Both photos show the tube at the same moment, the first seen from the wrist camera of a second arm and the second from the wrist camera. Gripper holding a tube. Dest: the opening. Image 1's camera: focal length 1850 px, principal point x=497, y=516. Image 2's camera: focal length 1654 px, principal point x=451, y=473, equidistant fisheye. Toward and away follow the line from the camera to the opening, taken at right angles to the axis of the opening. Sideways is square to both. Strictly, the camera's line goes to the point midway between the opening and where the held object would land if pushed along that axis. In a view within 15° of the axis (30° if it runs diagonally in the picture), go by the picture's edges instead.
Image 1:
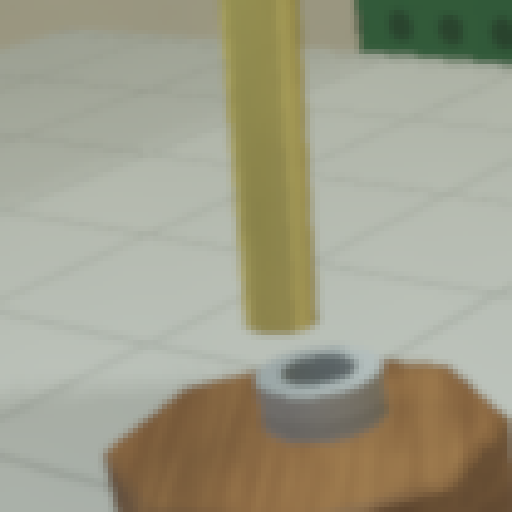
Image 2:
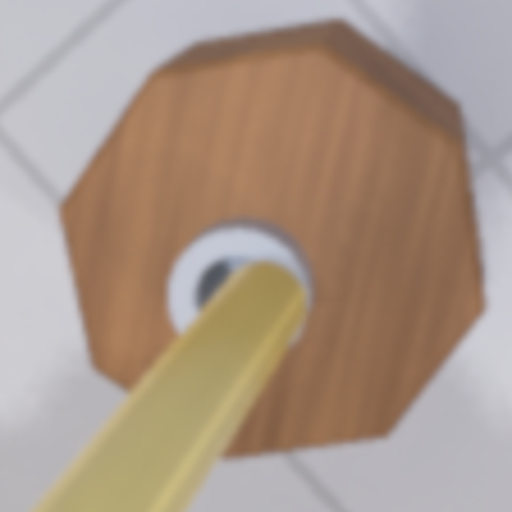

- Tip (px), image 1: x=281, y=321
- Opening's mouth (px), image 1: x=318, y=369
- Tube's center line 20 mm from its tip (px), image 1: x=272, y=186
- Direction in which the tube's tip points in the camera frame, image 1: [0.01, 0.89, 0.45]
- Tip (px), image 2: x=264, y=302
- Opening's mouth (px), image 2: x=238, y=298
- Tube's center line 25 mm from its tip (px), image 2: x=224, y=358
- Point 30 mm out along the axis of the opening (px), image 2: x=205, y=364
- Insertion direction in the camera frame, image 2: [0.00, -0.35, 0.94]
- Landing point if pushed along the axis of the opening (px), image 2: x=272, y=285
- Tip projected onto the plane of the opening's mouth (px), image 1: x=290, y=379
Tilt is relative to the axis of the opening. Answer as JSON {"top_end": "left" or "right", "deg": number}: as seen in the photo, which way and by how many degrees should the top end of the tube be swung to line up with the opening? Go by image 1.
{"top_end": "left", "deg": 4}
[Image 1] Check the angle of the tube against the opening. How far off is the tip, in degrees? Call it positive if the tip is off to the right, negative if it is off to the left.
-4°
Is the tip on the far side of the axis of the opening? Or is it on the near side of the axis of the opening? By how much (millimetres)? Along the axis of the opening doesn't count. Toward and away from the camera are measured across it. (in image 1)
Near side, 2 mm
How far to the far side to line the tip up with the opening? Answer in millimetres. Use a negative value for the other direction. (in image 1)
2
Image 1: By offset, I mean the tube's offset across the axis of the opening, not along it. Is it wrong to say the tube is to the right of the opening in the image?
Yes
